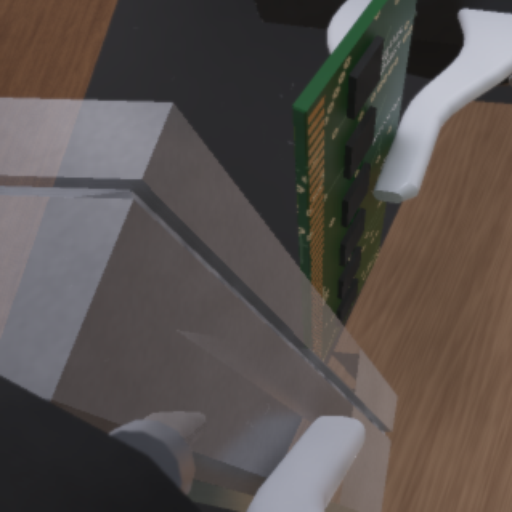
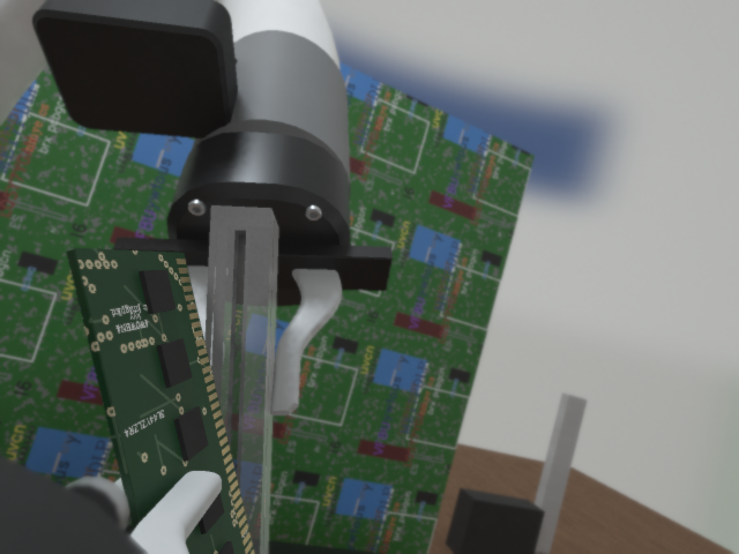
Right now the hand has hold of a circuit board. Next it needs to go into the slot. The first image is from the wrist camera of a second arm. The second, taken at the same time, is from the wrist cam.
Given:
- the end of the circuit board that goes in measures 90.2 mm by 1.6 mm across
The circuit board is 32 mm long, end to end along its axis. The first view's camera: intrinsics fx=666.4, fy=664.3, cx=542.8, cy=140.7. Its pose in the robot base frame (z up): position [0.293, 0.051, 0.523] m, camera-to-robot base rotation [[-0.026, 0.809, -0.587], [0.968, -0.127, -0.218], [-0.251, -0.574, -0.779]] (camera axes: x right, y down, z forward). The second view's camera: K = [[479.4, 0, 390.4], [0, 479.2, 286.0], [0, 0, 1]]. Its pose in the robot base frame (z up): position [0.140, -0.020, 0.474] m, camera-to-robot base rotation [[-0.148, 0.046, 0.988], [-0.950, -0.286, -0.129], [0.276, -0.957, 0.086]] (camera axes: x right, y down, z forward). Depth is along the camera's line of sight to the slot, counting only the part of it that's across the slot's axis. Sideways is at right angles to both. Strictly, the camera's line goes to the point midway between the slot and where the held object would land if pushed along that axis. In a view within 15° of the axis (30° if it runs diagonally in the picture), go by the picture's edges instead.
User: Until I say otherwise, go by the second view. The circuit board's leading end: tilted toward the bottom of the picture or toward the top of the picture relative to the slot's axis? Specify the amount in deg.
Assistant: 8° up
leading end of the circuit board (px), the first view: [305, 291]
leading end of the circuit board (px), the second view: [227, 451]
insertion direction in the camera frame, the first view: [-0.03, 0.84, -0.55]
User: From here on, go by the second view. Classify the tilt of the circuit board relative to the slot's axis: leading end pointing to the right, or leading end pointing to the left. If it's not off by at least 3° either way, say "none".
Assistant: right
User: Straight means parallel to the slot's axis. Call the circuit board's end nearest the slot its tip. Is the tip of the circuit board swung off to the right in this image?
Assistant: Yes.
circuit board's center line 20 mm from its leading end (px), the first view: [362, 192]
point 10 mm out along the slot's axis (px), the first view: [301, 249]
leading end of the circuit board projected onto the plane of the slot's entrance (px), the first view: [297, 326]
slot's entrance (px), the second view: [232, 421]
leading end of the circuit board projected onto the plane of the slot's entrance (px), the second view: [232, 445]
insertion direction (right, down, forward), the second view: [-0.15, 0.10, 0.98]
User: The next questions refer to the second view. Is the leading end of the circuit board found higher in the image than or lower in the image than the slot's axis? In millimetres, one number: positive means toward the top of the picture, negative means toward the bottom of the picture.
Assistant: -5.6
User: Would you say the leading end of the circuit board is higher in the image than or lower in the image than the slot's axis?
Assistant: lower
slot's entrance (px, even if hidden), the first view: [286, 314]
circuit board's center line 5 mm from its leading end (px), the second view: [217, 460]
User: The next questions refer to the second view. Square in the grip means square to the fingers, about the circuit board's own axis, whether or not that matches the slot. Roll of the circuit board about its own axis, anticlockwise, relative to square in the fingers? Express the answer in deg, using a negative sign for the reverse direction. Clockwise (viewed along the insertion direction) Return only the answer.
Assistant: 14
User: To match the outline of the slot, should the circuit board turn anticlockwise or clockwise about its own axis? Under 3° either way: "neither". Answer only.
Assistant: clockwise
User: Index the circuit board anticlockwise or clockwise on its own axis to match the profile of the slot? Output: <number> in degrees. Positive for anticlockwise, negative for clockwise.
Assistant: -14
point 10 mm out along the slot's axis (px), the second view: [224, 429]
